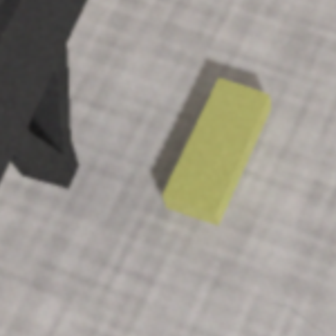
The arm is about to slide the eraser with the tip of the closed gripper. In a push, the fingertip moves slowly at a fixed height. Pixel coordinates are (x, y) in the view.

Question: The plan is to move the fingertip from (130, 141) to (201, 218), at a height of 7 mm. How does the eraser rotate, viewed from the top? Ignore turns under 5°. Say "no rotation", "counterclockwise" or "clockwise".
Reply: counterclockwise
